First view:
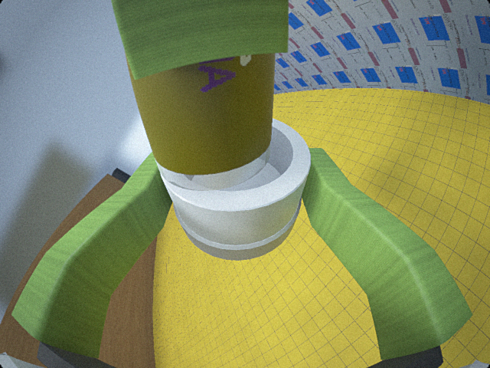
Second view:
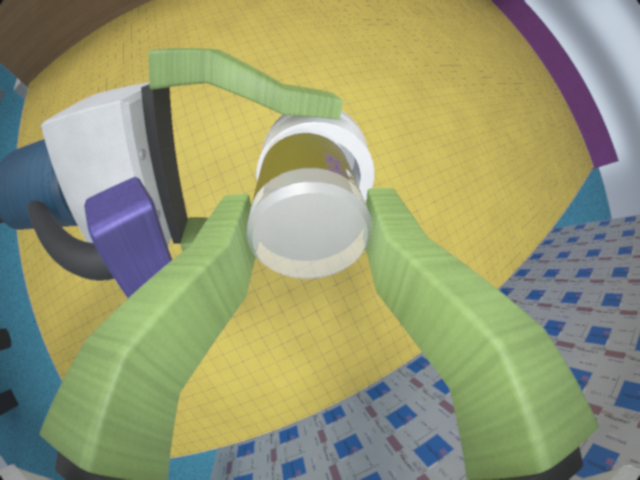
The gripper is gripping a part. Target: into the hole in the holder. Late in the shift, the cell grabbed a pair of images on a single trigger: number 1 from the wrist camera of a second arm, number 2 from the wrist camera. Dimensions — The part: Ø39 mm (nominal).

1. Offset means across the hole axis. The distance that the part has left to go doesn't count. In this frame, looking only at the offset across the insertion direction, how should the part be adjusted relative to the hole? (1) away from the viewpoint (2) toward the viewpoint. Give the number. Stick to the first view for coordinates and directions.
1
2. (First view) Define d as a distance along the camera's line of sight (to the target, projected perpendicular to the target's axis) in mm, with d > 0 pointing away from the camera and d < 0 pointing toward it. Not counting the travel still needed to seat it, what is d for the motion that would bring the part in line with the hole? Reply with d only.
5.5
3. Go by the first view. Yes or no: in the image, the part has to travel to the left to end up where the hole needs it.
No
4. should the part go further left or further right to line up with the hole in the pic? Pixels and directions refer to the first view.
further right
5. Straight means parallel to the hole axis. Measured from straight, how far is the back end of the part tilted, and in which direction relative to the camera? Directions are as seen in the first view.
3.5°, away from the camera
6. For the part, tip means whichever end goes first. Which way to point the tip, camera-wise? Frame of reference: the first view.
Away from the camera.
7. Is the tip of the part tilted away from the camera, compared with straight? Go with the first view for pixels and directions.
No
